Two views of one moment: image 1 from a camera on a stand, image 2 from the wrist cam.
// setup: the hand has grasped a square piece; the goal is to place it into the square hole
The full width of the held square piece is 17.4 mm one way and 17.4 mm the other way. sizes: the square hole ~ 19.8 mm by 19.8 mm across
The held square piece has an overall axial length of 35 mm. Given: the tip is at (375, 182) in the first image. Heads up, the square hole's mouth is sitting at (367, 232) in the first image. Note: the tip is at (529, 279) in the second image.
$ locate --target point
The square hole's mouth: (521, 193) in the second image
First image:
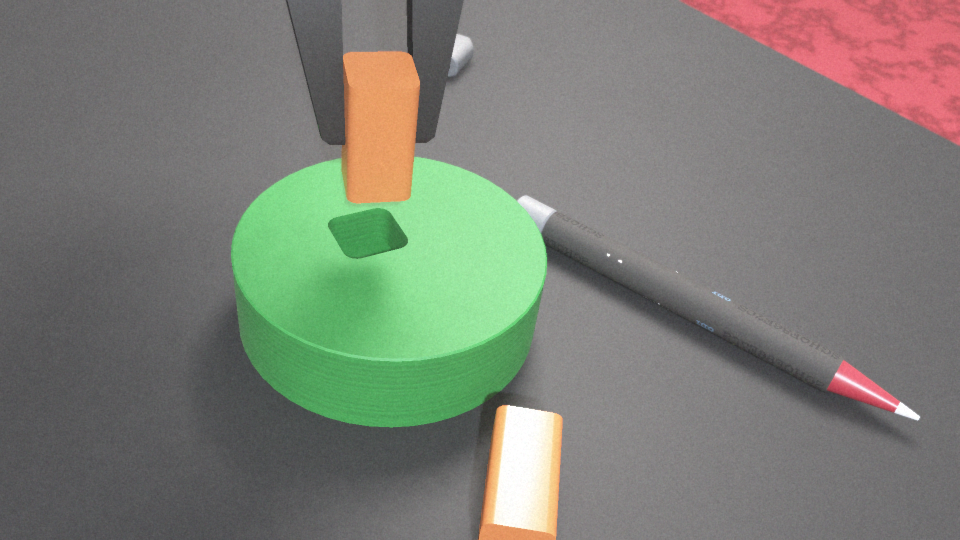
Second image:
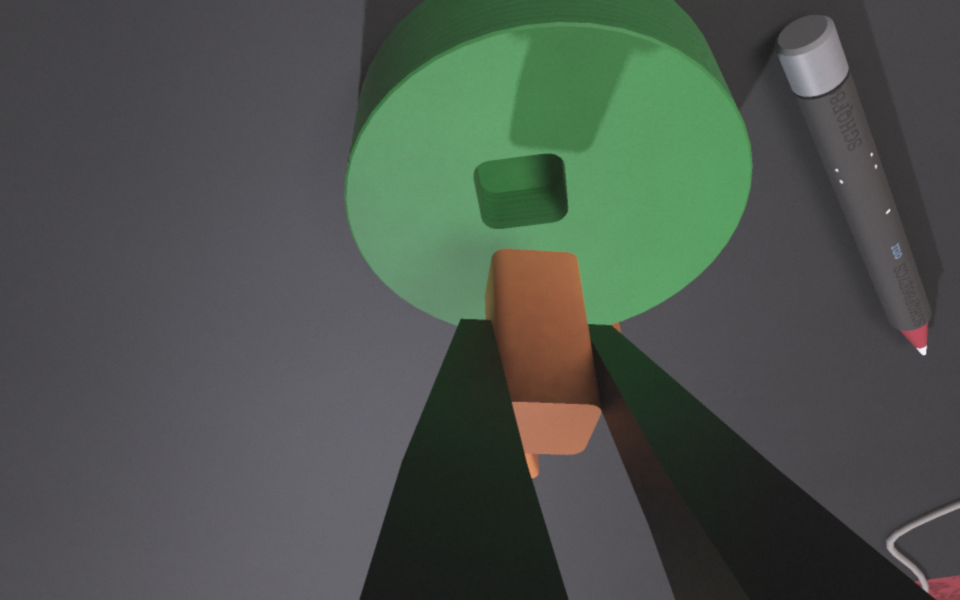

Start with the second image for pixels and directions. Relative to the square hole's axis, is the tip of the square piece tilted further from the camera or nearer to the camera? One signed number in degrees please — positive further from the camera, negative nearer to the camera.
-2
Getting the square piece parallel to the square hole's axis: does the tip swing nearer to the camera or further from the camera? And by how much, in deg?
further, 2°
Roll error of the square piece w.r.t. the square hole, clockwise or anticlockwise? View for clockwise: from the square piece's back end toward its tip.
clockwise
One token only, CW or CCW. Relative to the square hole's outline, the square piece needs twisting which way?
CCW
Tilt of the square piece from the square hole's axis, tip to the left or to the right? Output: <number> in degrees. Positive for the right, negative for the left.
0
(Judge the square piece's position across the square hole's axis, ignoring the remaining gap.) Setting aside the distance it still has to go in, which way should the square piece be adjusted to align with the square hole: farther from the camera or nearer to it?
Nearer
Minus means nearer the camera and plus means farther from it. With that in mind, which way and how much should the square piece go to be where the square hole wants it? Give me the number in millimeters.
-4.8 mm
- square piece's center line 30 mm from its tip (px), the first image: (380, 86)
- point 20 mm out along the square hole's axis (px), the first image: (369, 177)
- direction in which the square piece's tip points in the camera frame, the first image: [-0.11, 0.73, 0.68]
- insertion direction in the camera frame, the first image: [-0.10, 0.75, 0.66]
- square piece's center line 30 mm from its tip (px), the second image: (541, 406)
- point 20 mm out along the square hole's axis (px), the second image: (527, 257)
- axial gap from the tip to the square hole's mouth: 21.7 mm
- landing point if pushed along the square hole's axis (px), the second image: (523, 209)
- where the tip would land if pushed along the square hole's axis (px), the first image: (373, 242)
